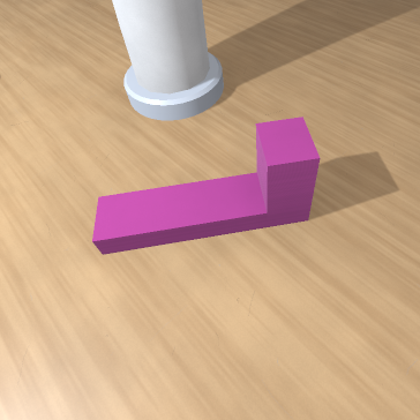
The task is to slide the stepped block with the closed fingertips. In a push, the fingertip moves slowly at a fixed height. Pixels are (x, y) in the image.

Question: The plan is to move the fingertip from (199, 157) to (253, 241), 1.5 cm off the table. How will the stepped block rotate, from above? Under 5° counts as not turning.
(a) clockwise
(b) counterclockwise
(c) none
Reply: b
